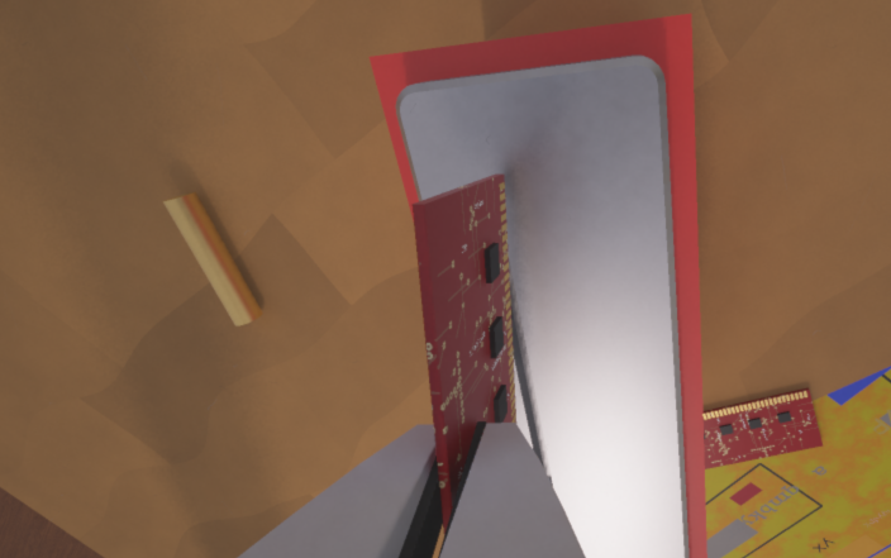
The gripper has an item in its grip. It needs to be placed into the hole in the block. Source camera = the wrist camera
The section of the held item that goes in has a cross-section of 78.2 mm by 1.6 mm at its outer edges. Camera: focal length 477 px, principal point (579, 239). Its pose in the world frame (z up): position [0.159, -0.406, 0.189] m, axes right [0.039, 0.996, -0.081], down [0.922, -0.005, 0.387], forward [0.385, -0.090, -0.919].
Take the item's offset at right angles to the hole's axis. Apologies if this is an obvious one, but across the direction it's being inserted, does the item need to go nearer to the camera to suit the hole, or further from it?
further
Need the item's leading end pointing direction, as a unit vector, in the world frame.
[0.16, 0.02, -0.99]
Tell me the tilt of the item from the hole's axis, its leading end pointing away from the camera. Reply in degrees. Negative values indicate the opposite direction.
8
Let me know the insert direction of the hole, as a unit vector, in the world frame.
[0.00, 0.00, -1.00]
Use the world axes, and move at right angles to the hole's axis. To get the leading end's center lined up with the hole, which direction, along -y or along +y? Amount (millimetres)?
1.0 mm +y
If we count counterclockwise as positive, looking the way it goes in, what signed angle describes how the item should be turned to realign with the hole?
5°
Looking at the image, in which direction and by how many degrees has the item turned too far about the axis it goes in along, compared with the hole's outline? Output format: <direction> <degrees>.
clockwise 5
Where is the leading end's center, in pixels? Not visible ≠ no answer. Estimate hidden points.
(510, 358)
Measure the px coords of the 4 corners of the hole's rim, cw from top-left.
(491, 248), (506, 247), (558, 513), (546, 513)
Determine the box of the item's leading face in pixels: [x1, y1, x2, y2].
[496, 182, 521, 507]
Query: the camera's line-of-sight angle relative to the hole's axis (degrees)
42
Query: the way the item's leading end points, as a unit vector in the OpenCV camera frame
[0.11, -0.23, 0.97]
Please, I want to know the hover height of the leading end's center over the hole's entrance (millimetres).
8.9
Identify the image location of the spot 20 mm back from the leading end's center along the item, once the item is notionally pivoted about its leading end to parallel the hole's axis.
(485, 429)
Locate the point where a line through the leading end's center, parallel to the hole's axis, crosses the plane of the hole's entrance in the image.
(518, 334)
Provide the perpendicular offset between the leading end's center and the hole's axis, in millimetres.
18.2
